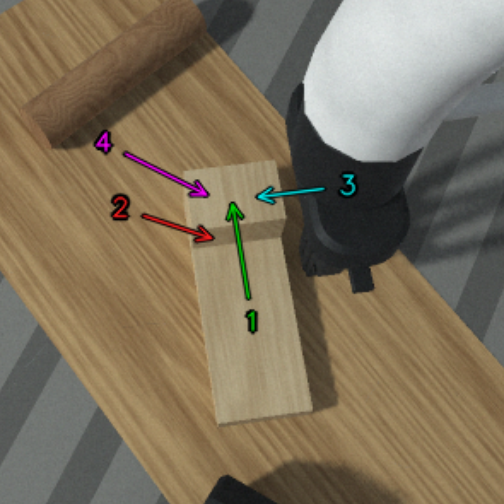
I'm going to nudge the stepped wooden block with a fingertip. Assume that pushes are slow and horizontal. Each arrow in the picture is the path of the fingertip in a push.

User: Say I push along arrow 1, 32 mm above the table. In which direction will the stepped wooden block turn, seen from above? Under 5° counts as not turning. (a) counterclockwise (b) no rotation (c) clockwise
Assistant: b
